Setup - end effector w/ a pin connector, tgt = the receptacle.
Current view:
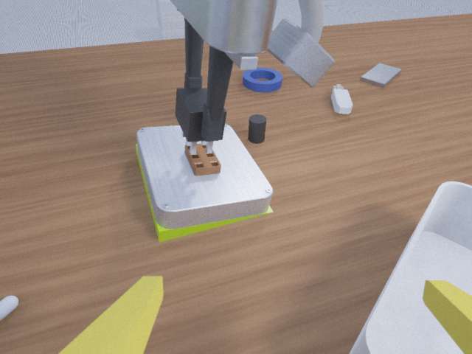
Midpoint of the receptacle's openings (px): [202, 155]
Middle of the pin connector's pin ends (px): [196, 143]
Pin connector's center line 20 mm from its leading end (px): [198, 119]
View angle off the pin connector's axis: 58°
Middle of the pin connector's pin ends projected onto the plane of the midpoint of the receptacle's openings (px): [195, 156]
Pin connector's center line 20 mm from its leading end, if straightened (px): [198, 120]
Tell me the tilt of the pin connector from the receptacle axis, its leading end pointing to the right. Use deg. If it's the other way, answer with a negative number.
-1
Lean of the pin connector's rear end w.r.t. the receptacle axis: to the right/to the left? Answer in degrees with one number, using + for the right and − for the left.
1
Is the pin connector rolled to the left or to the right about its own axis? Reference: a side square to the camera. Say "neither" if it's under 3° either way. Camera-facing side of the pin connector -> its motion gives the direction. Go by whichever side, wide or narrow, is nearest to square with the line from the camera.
Right
